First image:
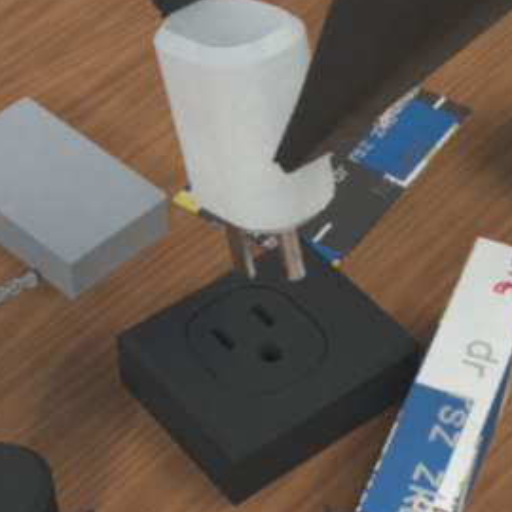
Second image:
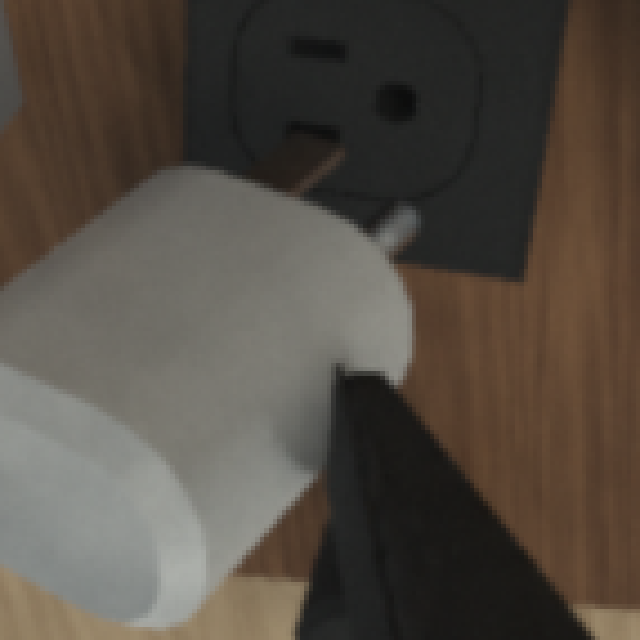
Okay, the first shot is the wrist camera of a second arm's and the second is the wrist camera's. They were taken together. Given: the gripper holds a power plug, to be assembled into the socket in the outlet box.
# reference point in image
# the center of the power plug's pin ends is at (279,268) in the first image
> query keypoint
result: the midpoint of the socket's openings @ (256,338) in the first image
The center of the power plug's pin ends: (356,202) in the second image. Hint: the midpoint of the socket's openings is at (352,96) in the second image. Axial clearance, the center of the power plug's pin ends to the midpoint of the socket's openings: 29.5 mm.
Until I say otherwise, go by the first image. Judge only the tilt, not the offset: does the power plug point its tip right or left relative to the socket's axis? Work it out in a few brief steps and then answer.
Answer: Tip at (279,268)
50 mm back along its center line: (236,71)
If it were straight, that would be at (286,99)
The difference has a component of 51.6 px left
At about 4.81 px/mm, that's 51.6 / 4.81 = 10.7 mm
Its rear end leans asin(10.7 / 50) = 12° that way, so its tip points right
=> Right
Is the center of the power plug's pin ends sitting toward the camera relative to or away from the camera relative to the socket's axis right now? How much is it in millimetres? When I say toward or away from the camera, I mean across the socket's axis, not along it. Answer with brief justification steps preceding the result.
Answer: The first image: tip at (279,268), socket at (256,338)
The second image: tip at (356,202), socket at (352,96)
Let g be the gap along the axis, d the offset away from the first image's camera, and s the offset to the right in the first image
s ≈ 5.1 mm
In the first image it looks 16.6 mm out along the axis: 0.65 g + 0.76 d - 0.01 s = 16.6
In the second image it looks 11.2 mm out along the axis: 0.48 g - 0.36 d - 0.8 s = 11.2
Solving: g = 29.4 mm, d = -3.2 mm
=> Toward, 3.2 mm
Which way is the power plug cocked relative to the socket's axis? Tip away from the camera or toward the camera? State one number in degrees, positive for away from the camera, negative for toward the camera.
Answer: -14
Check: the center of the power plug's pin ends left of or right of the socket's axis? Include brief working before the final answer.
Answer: Tip at (279,268), socket at (256,338)
Gap along the axis ≈ 29.5 mm
Pushed straight in, it lands at (276,349)
Its miss has a component of 20.4 px right
Scale that way ≈ 3.99 px/mm
Offset = 20.4 / 3.99 = 5.1 mm
=> Right
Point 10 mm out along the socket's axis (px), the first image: (256,312)
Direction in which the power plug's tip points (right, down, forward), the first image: [0.21, 0.77, 0.60]
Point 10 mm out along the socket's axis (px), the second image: (338,131)
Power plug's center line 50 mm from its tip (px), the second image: (100,435)
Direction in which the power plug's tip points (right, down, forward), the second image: [0.59, -0.46, 0.66]
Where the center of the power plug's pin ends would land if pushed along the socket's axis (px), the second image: (396,90)
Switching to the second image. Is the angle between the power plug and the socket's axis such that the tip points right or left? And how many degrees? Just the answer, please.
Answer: Right, 18°
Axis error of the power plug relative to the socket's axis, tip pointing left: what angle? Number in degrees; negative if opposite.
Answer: -18
